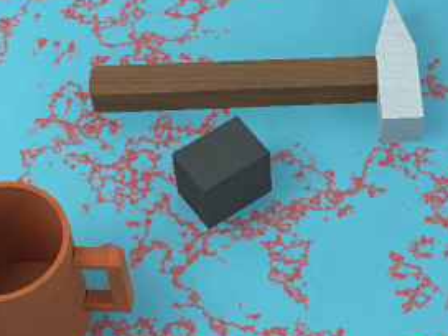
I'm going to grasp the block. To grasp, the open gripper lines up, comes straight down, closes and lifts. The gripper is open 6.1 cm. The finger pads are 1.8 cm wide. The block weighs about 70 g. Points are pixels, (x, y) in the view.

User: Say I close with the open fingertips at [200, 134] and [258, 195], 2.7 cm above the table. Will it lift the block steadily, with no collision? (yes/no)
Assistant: yes
